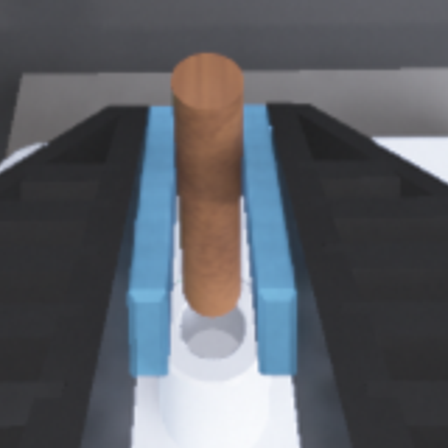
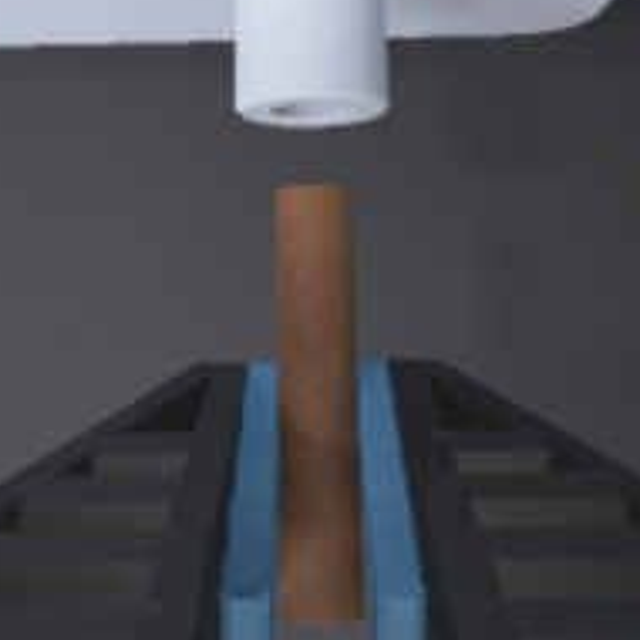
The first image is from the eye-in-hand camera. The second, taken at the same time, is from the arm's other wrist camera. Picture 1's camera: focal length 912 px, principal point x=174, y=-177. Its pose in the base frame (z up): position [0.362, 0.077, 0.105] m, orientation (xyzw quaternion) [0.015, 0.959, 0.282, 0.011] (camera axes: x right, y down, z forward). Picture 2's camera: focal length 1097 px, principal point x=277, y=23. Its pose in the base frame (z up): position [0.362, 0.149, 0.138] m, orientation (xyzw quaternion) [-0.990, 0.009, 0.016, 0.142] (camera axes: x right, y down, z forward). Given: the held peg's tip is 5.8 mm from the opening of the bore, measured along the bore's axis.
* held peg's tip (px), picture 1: x=211, y=287
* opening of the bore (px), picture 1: x=212, y=324
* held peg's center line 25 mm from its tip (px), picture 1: x=207, y=109
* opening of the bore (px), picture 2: x=312, y=112
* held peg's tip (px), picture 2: x=313, y=190
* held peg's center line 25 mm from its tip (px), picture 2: x=321, y=560
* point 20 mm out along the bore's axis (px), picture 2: x=318, y=392
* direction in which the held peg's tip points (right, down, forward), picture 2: [-0.01, -0.96, 0.28]
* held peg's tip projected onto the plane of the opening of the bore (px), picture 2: x=311, y=113
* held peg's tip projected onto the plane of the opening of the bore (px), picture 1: x=212, y=321
